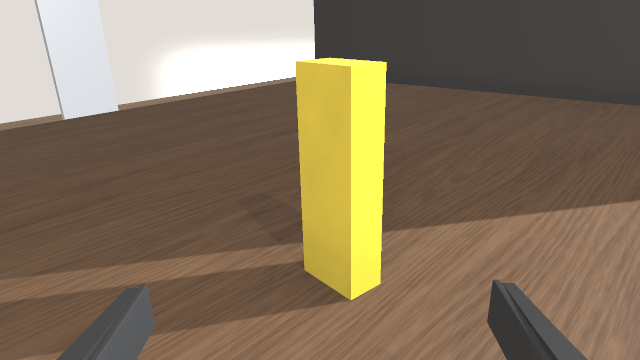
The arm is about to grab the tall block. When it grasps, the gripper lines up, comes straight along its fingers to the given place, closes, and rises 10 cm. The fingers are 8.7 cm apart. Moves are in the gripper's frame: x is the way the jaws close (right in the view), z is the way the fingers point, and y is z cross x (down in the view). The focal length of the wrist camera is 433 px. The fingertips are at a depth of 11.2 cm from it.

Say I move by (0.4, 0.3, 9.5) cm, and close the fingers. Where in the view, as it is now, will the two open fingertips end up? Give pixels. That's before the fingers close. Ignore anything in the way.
(238, 183) and (426, 179)

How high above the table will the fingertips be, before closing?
4.9 cm

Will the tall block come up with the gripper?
Yes.
